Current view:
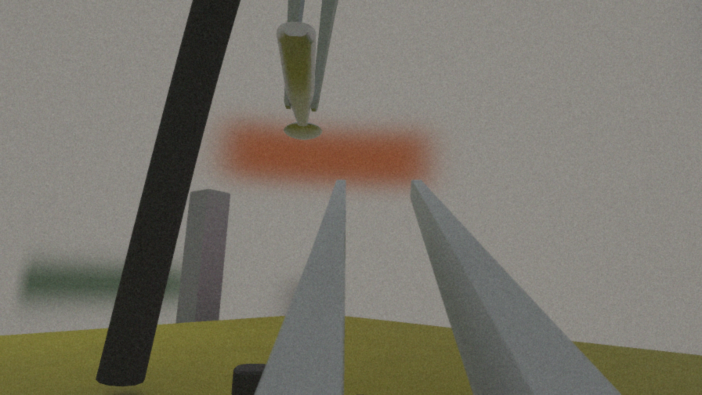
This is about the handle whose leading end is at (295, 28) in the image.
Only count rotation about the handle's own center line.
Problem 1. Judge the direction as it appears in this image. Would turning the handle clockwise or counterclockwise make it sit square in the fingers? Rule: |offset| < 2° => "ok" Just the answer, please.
clockwise
